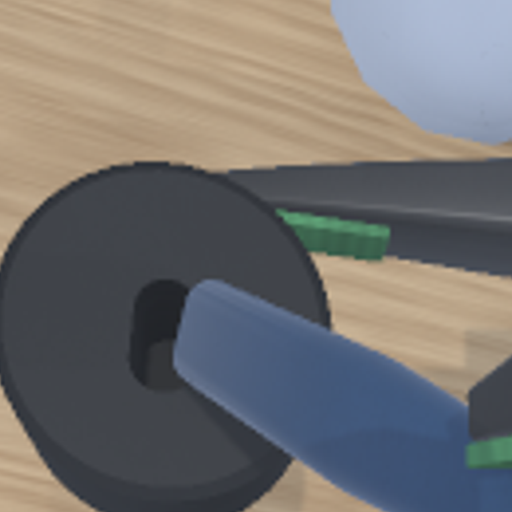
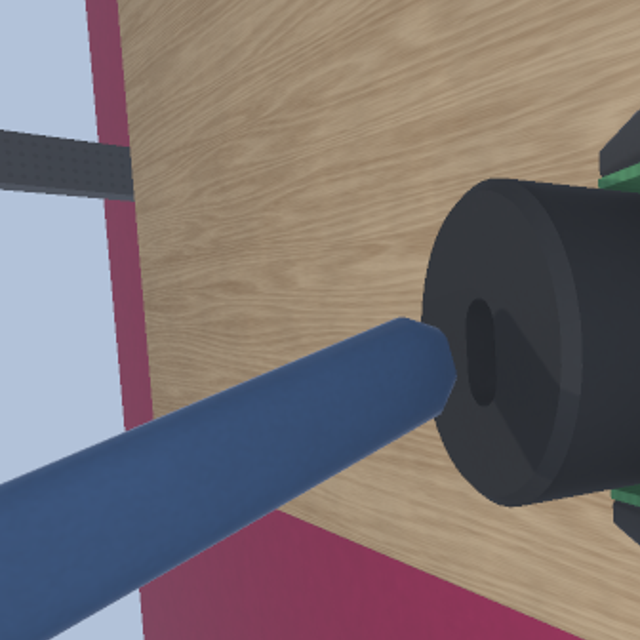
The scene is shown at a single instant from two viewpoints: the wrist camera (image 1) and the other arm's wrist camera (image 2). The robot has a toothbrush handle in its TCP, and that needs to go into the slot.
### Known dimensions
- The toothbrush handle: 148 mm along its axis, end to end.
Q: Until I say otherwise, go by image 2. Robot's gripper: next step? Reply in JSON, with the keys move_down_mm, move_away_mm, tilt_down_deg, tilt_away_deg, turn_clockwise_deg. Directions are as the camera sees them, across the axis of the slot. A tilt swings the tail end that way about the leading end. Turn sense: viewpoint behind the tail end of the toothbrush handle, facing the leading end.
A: {"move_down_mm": -0.2, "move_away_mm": 4.2, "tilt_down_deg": -19, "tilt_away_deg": 17, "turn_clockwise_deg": -6}
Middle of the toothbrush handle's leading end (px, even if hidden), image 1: (197, 328)
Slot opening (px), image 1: (164, 335)
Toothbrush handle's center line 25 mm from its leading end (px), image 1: (255, 361)
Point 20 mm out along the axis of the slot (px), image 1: (163, 296)
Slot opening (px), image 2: (480, 352)
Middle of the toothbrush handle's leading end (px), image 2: (440, 356)
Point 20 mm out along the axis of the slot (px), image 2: (328, 359)
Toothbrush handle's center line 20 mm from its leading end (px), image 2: (303, 424)
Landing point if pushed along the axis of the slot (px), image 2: (495, 353)
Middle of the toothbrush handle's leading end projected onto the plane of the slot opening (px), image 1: (197, 341)
